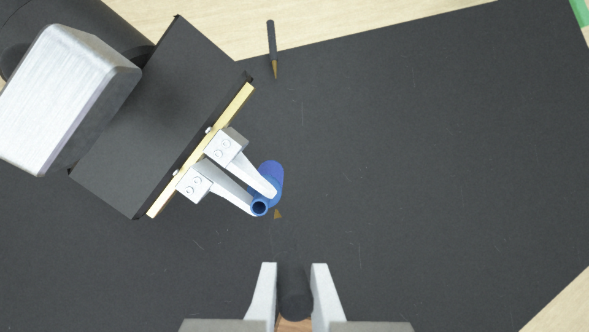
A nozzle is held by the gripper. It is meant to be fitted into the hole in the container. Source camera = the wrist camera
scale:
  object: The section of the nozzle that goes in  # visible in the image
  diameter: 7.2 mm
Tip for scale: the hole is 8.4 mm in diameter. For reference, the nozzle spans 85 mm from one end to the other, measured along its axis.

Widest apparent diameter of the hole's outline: 14 px
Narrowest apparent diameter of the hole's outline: 13 px
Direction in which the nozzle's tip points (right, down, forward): [-0.14, -0.19, 0.97]
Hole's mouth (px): (259, 207)
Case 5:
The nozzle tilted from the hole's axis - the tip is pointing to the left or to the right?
Left
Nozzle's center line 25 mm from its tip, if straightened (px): (273, 226)
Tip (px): (276, 210)
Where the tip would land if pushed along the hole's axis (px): (276, 209)
